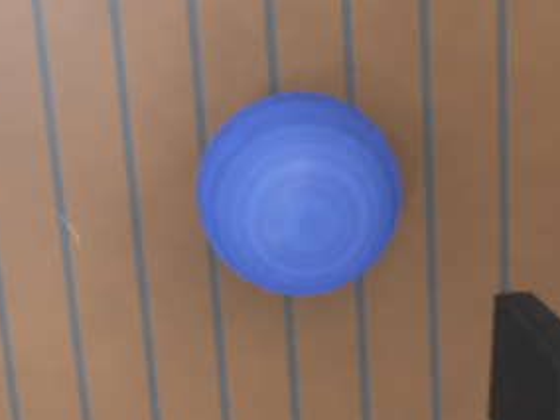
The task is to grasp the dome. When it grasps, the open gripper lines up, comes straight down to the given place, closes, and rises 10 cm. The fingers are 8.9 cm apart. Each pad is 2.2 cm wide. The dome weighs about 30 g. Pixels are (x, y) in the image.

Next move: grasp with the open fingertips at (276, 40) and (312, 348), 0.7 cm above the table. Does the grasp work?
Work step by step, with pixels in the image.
Way in: clear.
The fingers overlap it by 2.2 cm from their tips.
Width at the pads: 5.5 cm
Once gripped, the pads press on it about 15° from head-on.
Weight: about 30 g
Center of mass: (301, 202), 0.1 cm horizontally from the middle of where it's gripped
The pads can hold that.
Answer: Yes
